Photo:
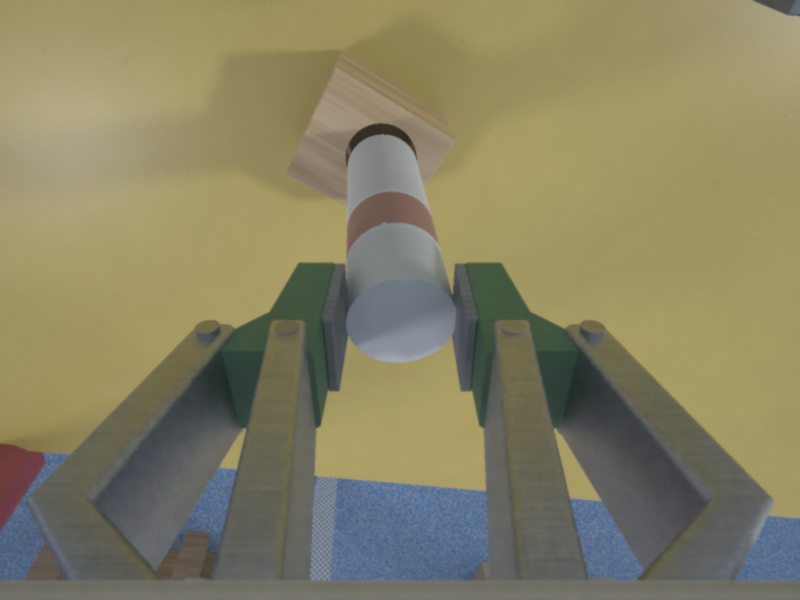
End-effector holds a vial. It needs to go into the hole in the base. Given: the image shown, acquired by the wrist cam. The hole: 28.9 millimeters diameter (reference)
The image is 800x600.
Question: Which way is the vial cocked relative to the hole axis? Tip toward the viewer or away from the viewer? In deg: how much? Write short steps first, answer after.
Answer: Tip at (382, 168)
50 mm back along its center line: (390, 233)
If it were straight, that would be at (384, 224)
The difference has a component of 9.9 px away from the viewer
At about 2.9 px/mm, that's 9.9 / 2.9 = 3.4 mm
Its rear end leans asin(3.4 / 50) = 4° that way, so its tip points toward the viewer
=> 4° toward
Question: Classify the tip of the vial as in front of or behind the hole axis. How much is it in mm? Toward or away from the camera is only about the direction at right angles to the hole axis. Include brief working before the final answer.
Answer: Tip at (382, 168), hole at (381, 159)
Gap along the axis ≈ 6.6 mm
Pushed straight in, it lands at (382, 162)
Its miss has a component of 2.7 px away from the viewer
Scale that way ≈ 2.43 px/mm
Offset = 2.7 / 2.43 = 1.1 mm
=> 1.1 mm behind
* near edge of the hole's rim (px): (380, 123)
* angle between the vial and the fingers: 9°
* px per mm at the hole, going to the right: 2.5
